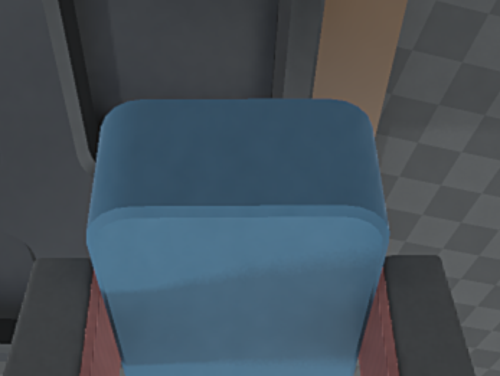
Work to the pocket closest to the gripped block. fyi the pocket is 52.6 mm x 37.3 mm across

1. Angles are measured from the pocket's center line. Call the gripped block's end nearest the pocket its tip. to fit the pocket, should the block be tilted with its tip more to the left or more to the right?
right

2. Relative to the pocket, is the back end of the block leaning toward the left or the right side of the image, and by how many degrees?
Toward the right side, 3.4 degrees

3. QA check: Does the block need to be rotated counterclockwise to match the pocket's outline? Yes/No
No

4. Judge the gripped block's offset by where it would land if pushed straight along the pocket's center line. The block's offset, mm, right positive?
14.1 mm

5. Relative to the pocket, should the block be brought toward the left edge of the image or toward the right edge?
It should be brought toward the left edge.
